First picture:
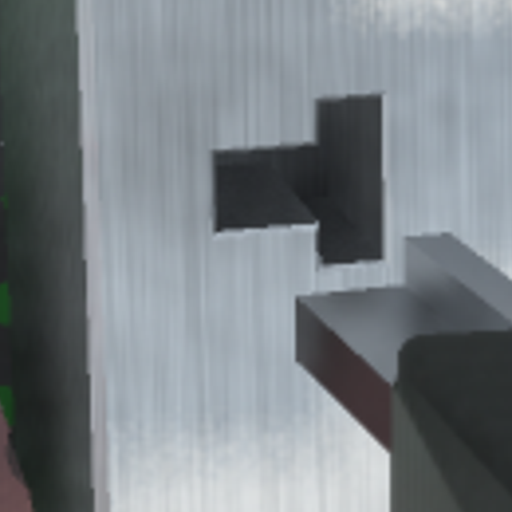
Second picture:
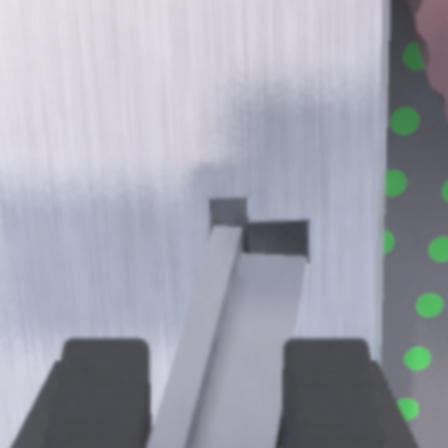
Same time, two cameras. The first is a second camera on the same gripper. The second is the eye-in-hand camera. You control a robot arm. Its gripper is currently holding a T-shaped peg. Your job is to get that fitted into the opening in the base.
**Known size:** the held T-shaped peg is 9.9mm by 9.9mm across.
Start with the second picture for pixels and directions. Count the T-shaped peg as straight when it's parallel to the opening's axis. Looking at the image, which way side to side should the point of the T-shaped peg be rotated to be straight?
Left

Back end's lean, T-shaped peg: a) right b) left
b

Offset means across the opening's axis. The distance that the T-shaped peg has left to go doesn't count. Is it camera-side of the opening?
Yes.

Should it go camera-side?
No.

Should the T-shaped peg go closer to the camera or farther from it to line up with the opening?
Farther
